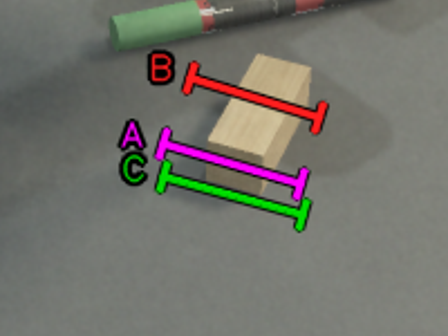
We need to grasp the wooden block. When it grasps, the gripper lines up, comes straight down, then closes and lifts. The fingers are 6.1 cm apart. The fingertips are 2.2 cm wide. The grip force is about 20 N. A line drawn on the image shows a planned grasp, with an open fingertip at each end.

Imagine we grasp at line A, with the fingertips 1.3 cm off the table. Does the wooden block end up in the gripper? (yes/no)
yes
